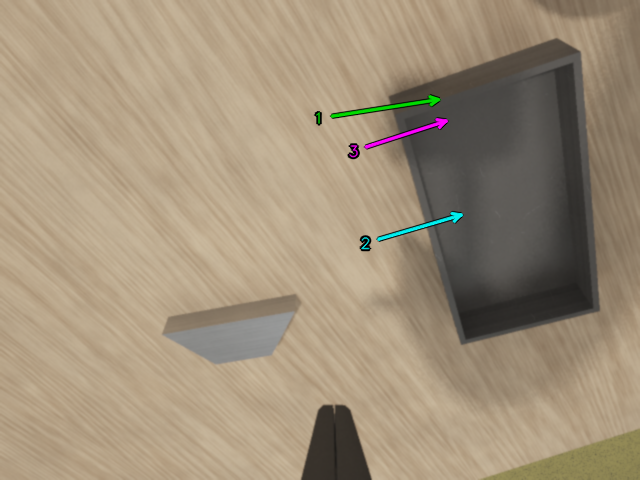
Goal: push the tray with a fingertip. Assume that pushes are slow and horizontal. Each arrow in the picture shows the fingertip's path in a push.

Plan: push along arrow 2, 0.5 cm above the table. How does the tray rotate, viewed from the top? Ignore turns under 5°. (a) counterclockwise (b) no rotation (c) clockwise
b
